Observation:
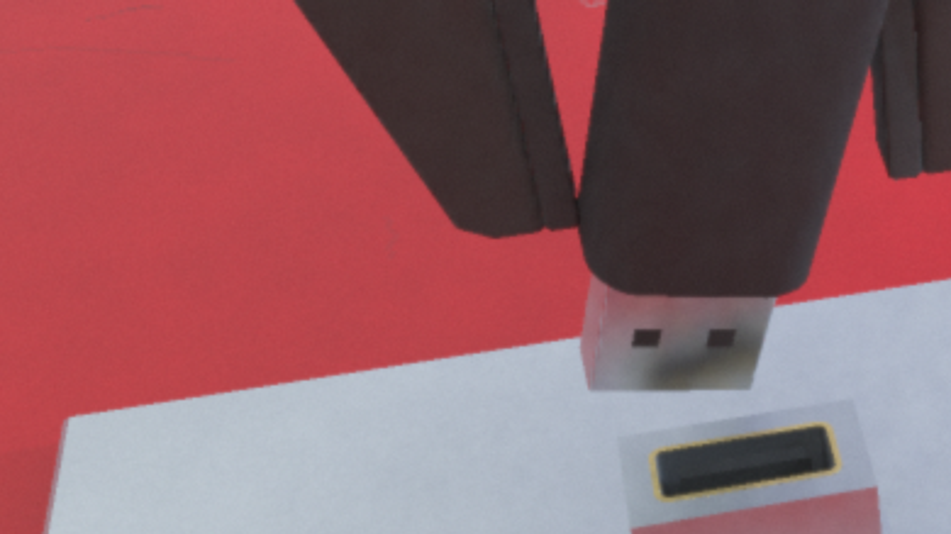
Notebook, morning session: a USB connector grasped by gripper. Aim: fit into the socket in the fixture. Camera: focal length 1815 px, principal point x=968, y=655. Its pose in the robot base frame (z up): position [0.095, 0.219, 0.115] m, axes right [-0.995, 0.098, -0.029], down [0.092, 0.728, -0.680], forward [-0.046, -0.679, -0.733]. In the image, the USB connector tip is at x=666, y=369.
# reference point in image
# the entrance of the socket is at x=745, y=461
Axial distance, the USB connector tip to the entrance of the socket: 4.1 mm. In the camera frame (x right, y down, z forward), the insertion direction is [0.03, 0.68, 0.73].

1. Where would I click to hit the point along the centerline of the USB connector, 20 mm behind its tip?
x=712, y=157
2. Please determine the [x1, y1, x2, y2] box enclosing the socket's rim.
[653, 424, 837, 499]
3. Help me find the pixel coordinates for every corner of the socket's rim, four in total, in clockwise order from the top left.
x=653, y=453, x=825, y=424, x=837, y=469, x=661, y=499
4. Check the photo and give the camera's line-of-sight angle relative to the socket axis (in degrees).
50
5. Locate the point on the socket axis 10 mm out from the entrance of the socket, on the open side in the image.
x=727, y=350
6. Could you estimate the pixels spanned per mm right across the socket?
13.9
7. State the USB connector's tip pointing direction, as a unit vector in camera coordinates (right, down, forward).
[-0.28, 0.56, 0.78]
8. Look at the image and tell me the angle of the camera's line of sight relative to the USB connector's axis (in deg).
44
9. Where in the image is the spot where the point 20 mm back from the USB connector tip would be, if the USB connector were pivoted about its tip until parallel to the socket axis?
x=619, y=124
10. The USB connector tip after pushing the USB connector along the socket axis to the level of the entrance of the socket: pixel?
x=674, y=413
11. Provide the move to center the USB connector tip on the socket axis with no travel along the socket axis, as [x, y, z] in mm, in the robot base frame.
[-5.2, 6.1, 0.0]
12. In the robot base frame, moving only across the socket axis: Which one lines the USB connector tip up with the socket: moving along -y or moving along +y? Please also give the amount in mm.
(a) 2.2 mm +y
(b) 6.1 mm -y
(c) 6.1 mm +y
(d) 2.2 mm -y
c
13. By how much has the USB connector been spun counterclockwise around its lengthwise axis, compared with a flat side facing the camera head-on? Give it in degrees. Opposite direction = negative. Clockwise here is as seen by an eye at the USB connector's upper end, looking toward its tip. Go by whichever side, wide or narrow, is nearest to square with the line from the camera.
19
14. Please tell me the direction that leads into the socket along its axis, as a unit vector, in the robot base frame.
[0.00, 0.00, -1.00]
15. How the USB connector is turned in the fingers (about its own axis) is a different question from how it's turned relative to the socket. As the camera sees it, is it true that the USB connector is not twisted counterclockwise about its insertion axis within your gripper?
No
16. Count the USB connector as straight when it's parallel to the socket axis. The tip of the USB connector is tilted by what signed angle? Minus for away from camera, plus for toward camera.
-11°
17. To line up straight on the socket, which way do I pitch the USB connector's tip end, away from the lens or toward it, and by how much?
Toward the lens, 11°
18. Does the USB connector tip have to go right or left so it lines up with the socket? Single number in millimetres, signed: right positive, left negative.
4.5
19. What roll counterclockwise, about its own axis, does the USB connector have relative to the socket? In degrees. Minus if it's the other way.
4
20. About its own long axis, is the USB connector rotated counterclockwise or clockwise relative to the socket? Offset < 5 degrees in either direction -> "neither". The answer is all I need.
neither
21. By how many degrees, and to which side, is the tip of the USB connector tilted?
16° to the left
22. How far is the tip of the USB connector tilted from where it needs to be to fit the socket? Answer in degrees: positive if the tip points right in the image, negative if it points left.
-16°
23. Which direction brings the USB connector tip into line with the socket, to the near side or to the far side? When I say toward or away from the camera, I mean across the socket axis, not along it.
Near side
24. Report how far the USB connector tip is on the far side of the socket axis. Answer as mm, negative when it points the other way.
6.6
